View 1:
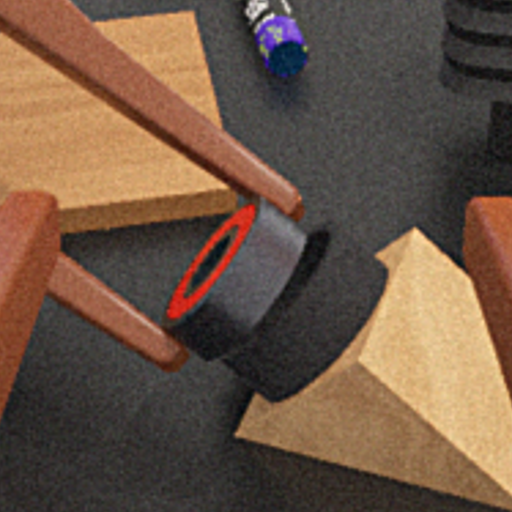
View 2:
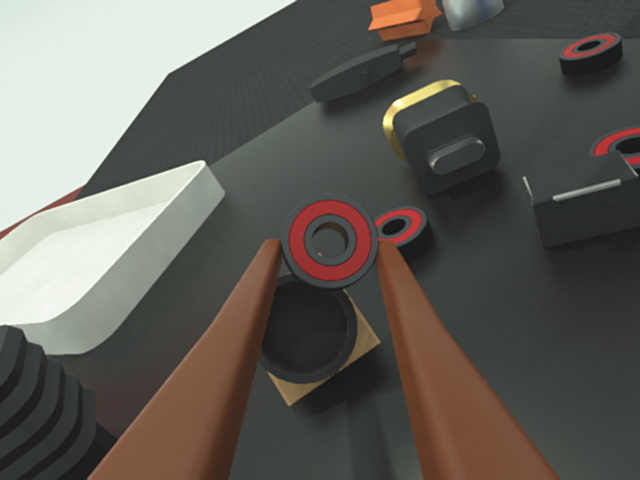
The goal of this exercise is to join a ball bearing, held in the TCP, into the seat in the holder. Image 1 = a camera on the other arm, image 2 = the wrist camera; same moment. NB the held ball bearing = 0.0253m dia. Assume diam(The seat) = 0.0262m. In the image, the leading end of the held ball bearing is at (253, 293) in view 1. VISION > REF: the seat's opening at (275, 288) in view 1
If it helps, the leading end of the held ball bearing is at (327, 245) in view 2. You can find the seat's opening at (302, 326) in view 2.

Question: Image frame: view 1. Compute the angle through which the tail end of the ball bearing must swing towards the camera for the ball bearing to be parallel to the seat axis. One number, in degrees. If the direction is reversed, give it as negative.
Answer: -1
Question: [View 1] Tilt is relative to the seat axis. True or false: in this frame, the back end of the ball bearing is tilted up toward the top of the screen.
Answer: False
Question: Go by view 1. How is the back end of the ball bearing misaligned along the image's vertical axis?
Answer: Tilted down
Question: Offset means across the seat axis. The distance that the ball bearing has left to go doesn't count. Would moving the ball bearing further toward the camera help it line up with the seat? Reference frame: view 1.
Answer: No
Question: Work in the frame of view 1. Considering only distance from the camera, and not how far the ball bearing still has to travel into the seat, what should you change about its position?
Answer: Move it farther from the camera
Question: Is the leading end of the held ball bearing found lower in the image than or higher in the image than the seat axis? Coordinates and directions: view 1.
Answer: Lower
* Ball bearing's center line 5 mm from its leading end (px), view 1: (227, 274)
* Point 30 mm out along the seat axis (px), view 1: (144, 173)
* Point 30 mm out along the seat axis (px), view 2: (294, 325)
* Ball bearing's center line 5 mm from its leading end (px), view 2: (329, 242)
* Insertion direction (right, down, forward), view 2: [0.02, 0.20, 0.98]
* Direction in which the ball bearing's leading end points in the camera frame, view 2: [-0.06, 0.20, 0.98]
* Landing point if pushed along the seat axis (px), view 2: (327, 250)
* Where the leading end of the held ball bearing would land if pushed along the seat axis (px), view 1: (290, 325)
